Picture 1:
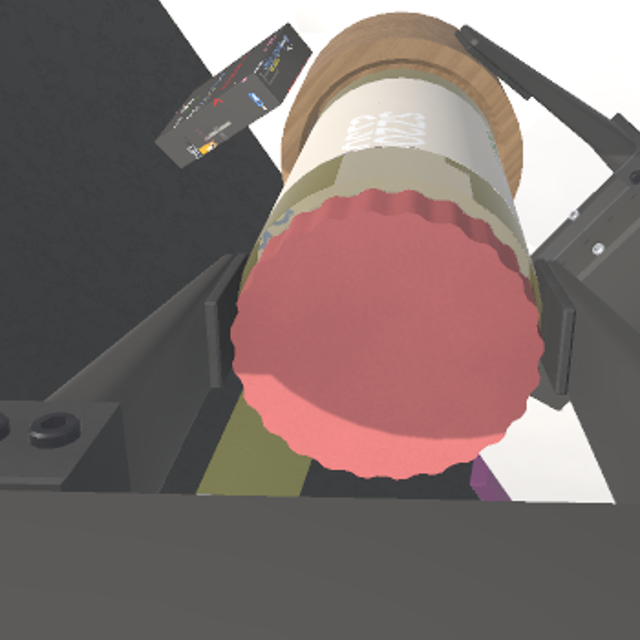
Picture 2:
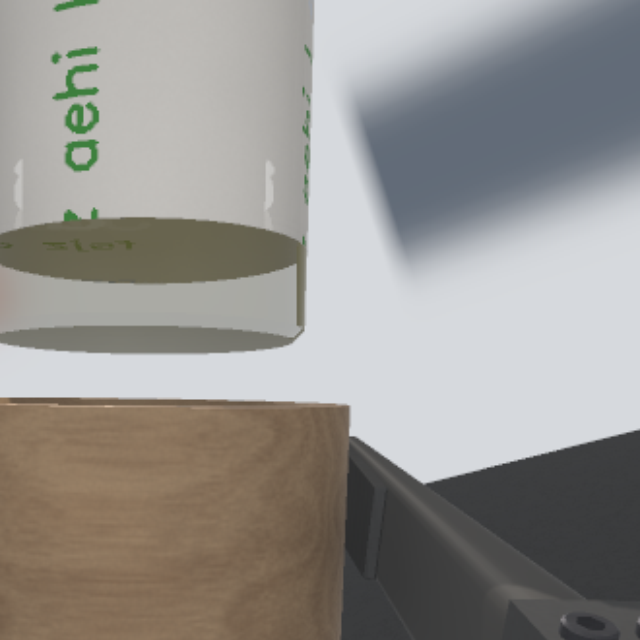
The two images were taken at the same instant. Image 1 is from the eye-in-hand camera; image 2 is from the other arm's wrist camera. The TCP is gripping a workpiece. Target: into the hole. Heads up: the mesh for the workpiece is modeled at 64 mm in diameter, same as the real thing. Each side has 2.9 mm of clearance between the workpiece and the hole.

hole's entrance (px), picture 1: (401, 164)
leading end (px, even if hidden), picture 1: (401, 163)
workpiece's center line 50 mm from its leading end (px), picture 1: (397, 216)
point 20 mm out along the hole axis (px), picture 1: (401, 183)
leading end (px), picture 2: (141, 342)
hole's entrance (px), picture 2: (124, 401)
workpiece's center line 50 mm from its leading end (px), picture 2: (145, 88)
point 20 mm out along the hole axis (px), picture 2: (125, 299)
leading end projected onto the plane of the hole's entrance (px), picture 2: (140, 401)
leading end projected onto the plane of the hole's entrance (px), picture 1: (401, 152)
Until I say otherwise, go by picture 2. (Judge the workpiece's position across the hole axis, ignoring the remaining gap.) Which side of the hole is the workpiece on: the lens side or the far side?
the far side
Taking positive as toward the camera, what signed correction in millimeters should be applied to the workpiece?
+2.7 mm
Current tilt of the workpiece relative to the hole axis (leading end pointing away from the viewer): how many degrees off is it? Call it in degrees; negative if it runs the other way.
-2.2
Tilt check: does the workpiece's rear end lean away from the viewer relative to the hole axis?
yes
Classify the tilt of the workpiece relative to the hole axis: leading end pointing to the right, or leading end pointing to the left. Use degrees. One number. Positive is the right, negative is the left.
0.0
